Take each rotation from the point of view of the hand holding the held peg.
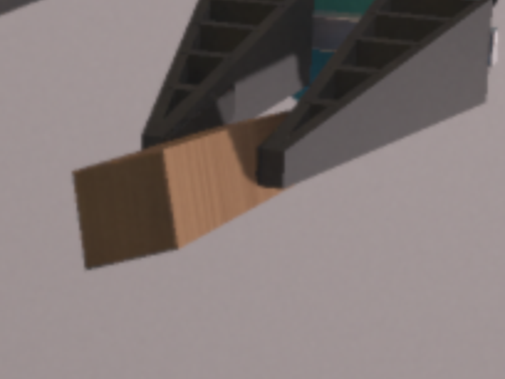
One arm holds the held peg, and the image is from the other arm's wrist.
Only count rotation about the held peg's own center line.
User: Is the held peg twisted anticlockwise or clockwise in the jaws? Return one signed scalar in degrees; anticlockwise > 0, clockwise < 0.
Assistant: -18
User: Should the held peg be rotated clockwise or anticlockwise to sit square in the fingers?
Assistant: Anticlockwise
